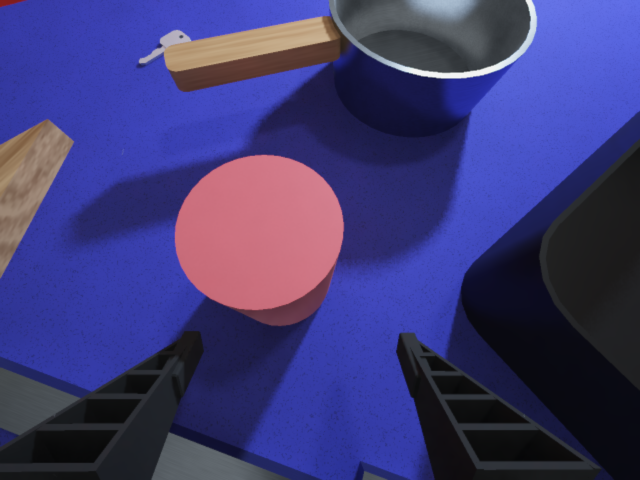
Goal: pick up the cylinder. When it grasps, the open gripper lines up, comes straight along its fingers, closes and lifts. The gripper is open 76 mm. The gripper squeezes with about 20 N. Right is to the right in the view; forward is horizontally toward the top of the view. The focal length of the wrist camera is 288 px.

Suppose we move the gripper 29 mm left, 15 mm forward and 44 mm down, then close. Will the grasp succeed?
No.

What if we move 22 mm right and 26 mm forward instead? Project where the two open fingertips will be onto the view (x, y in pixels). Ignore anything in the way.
[265, 275] and [443, 277]

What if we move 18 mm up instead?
[183, 340] and [412, 341]

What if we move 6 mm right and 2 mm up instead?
[217, 340] and [414, 342]

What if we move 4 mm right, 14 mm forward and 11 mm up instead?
[209, 301] and [413, 303]

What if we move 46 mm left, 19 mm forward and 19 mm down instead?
[123, 299] and [285, 301]

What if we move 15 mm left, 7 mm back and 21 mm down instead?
[182, 357] and [352, 358]
